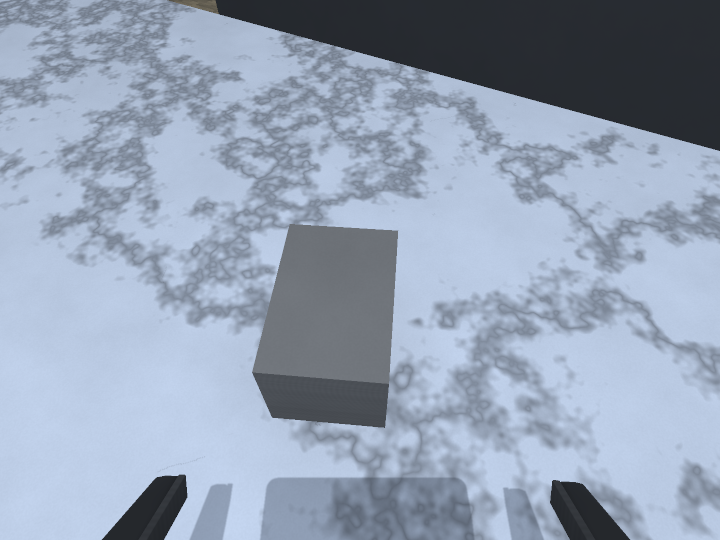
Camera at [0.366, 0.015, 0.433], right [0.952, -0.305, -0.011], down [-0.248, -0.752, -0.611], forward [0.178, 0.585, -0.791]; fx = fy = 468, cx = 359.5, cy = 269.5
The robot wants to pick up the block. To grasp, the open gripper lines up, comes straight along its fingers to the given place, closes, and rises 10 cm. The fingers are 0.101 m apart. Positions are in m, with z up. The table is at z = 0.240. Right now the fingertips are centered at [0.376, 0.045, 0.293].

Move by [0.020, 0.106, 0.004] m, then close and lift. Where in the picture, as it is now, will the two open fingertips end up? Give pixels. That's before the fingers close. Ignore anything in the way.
[210, 205] and [455, 206]

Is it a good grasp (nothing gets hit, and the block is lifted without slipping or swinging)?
No.

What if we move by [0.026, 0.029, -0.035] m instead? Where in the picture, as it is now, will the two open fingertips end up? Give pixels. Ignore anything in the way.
[275, 408] and [540, 411]

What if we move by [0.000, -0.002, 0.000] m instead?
[187, 492] and [554, 498]

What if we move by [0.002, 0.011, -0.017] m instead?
[205, 461] and [519, 466]
